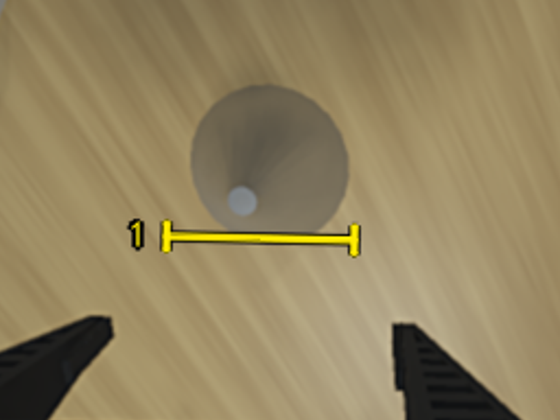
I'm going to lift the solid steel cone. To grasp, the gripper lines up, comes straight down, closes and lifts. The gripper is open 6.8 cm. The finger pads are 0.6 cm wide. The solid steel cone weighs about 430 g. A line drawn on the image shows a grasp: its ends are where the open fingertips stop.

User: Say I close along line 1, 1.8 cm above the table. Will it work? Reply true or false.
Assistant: false
